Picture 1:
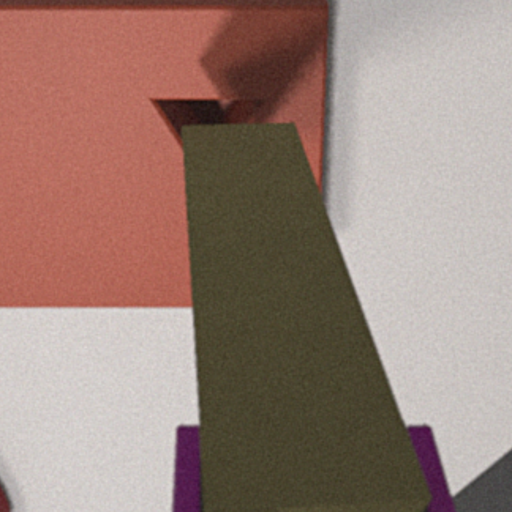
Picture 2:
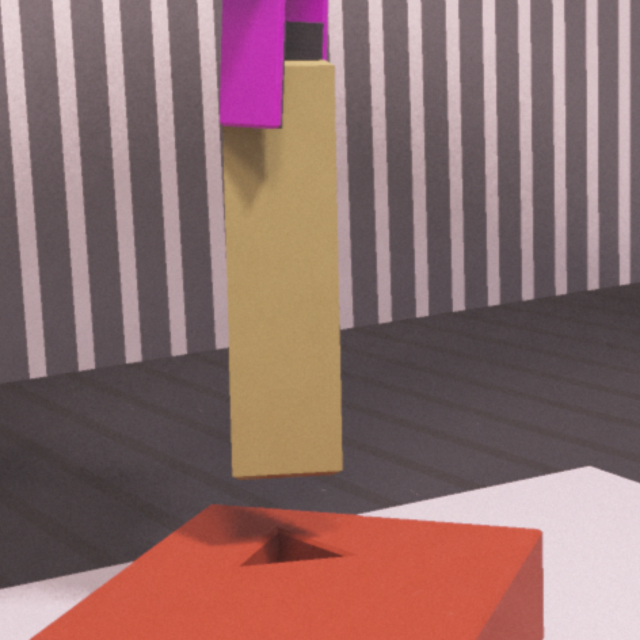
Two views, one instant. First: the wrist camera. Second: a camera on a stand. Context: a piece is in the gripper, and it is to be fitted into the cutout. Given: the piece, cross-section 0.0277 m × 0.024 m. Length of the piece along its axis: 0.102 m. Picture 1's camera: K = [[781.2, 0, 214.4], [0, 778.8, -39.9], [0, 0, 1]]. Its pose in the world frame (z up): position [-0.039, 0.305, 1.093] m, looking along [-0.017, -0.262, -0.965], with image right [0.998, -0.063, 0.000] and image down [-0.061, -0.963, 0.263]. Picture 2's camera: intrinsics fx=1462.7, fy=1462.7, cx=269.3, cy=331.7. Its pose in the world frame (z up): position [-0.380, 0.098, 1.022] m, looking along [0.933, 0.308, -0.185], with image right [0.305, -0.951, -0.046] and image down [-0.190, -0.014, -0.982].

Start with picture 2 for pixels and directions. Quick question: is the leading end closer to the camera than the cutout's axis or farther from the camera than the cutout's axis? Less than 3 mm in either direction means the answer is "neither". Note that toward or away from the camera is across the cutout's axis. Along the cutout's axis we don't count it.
farther

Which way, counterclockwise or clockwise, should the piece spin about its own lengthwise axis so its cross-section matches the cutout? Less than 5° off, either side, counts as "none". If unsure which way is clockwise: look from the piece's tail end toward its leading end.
none

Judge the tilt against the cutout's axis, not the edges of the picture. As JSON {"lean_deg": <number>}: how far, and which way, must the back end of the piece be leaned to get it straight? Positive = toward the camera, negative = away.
{"lean_deg": 4}

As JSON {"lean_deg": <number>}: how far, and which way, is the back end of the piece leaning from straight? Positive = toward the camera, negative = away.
{"lean_deg": -4}
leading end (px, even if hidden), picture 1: (237, 151)
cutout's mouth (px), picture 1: (208, 129)
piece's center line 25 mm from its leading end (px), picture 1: (248, 208)
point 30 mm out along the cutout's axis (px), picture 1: (207, 189)
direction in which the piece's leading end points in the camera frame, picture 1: [-0.07, -0.26, 0.96]
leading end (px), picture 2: (282, 471)
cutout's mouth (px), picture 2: (288, 549)
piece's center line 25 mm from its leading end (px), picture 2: (280, 374)
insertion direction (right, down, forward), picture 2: [0.05, 0.98, 0.18]
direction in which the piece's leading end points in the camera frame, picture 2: [0.02, 0.99, 0.12]
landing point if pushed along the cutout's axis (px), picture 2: (285, 539)
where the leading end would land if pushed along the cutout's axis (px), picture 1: (235, 118)

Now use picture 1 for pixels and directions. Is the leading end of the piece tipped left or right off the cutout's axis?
left

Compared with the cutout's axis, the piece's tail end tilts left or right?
right

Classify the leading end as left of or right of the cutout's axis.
right

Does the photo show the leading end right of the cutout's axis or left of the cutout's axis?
right

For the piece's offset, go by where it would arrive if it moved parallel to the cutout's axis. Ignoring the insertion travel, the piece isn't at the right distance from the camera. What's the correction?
Move it farther from the camera.

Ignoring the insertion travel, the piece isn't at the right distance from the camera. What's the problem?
It's too close to the camera.
